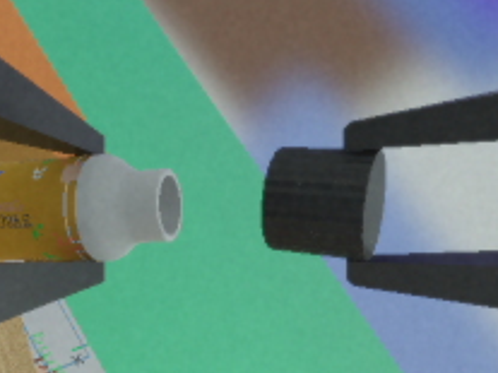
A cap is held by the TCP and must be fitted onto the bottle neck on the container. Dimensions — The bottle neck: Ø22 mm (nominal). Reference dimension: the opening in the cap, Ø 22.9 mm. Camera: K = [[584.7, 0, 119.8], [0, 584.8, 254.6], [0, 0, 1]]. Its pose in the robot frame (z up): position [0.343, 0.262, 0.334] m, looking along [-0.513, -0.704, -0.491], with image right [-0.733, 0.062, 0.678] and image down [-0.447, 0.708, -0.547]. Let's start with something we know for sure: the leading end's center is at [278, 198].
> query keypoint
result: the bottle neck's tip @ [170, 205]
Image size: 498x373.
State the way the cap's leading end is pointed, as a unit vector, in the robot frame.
[0.40, -0.51, -0.76]
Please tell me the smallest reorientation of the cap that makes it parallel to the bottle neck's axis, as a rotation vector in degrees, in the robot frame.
[9, 0, 5]
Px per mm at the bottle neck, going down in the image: 3.4
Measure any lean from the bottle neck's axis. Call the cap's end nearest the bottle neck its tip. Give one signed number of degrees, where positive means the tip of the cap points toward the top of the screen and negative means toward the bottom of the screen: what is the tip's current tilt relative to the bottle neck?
6.7
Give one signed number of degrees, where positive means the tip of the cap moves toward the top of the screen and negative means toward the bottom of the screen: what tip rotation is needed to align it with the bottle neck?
-6.7
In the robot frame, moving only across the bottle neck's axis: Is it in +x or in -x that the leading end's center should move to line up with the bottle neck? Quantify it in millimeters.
+x, 2 mm
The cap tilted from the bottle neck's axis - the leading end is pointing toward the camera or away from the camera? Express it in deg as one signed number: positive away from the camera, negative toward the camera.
7.2
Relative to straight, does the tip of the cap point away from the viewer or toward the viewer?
away
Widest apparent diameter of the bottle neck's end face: 70 px
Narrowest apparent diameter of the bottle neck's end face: 25 px
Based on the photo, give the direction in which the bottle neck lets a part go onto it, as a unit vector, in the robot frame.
[0.44, -0.36, -0.82]
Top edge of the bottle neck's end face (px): [168, 169]
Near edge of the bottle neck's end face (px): [156, 206]
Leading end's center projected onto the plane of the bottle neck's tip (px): [173, 203]
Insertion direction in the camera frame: [-0.90, 0.00, 0.43]
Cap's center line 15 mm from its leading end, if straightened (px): [335, 196]
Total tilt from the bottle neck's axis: 9.8°
